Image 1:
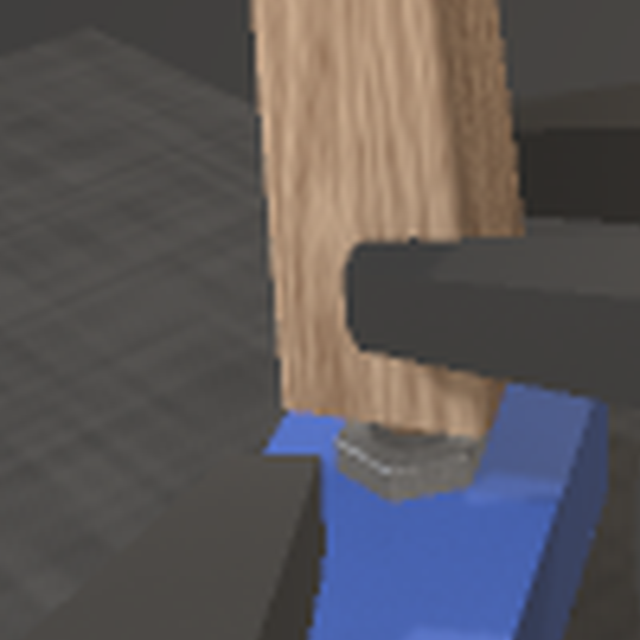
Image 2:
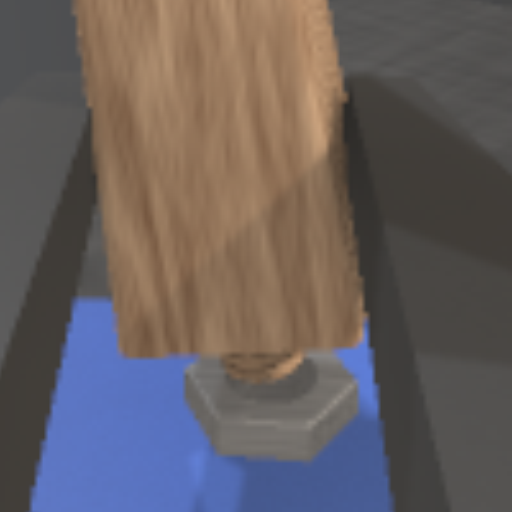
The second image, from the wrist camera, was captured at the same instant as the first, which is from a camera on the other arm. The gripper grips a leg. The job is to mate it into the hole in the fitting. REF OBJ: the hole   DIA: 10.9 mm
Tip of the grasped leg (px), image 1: (417, 411)
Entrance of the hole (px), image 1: (411, 425)
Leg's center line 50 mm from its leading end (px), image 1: (383, 71)
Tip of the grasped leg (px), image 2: (263, 357)
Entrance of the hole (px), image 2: (271, 373)
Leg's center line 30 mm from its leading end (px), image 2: (225, 121)
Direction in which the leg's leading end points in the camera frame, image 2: [0.14, 0.92, 0.37]
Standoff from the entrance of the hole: 3 mm
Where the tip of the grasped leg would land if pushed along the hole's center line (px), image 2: (263, 378)
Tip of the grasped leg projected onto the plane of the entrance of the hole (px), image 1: (418, 429)
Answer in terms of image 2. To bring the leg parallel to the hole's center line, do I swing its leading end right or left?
Left
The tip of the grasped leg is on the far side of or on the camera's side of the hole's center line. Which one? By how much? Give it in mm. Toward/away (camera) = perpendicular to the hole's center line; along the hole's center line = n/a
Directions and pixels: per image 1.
Camera's side, 1 mm
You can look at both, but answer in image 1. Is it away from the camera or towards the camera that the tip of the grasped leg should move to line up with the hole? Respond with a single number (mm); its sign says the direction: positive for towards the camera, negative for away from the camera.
-1
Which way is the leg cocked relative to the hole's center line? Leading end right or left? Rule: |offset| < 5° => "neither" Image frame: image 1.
neither
